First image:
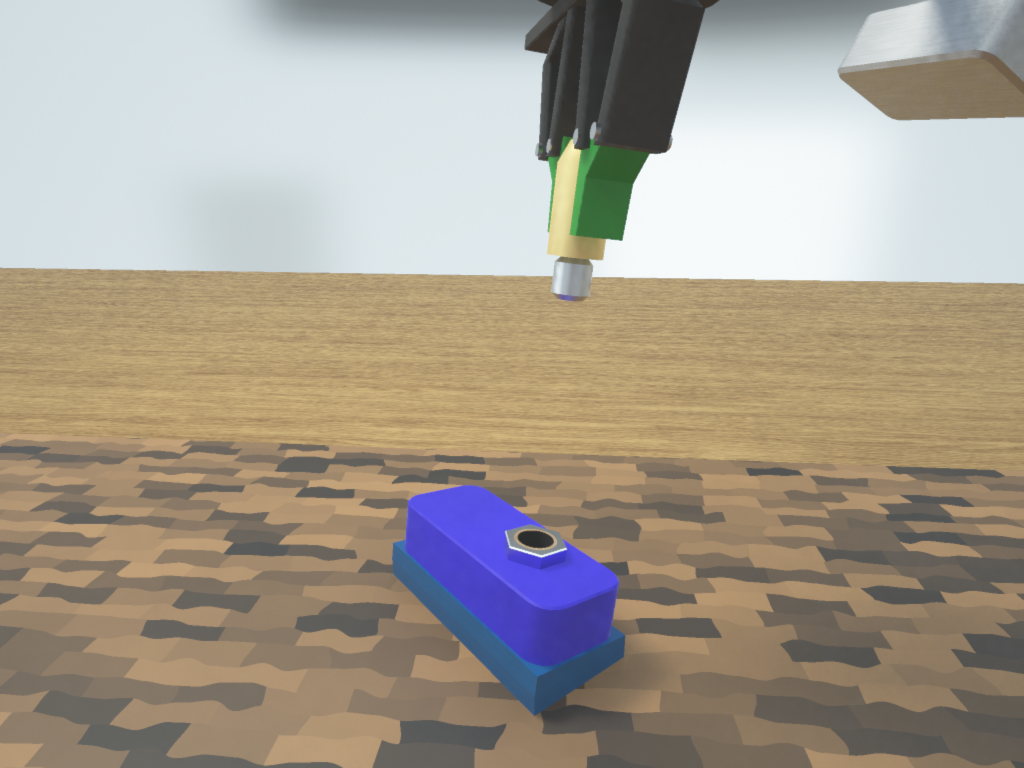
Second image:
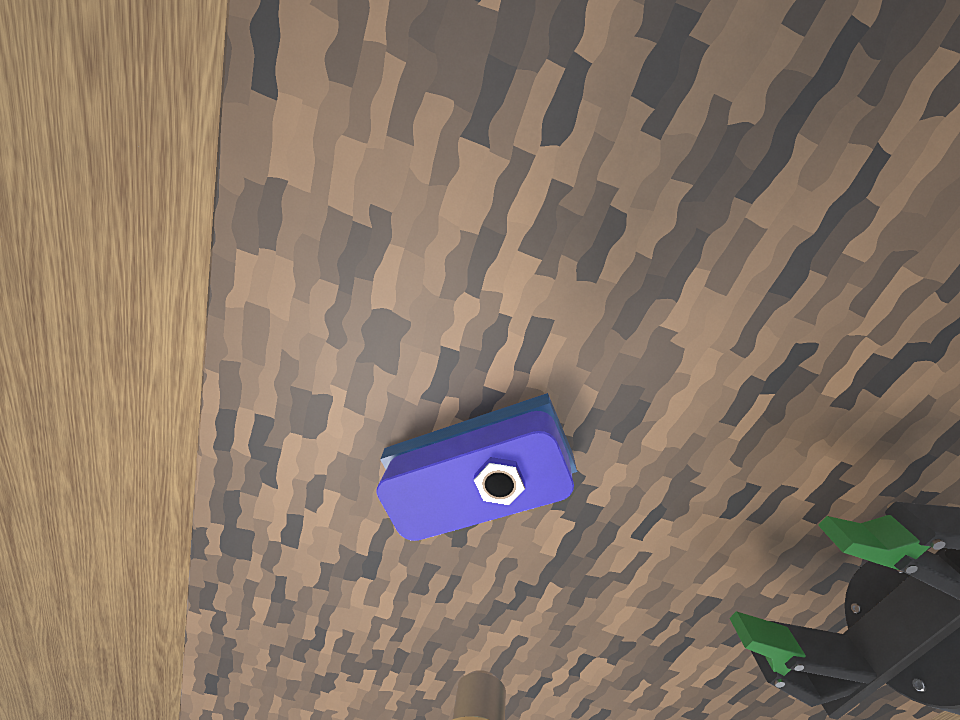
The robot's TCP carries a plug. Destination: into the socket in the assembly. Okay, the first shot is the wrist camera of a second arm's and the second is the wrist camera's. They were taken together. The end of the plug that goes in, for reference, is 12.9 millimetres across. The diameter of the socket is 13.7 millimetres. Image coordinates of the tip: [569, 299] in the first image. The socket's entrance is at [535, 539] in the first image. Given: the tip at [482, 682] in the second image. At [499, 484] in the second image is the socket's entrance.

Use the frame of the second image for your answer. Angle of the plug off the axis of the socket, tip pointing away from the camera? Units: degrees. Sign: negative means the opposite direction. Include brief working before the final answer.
If it were straight, the plug would be seen about 56° from end-on
It's seen about 56° from end-on
Its back end leans 56 - 56 = 0°
So: 0

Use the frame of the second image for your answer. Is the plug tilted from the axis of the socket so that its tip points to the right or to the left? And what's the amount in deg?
1 degree right
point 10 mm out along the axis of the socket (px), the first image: [538, 514]
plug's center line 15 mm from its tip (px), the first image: [575, 254]
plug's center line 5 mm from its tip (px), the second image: [480, 702]
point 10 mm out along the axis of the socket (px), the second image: [498, 498]
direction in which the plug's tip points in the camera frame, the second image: [0.10, -0.33, 0.94]
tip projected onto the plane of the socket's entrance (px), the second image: [499, 483]
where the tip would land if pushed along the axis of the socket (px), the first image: [537, 539]
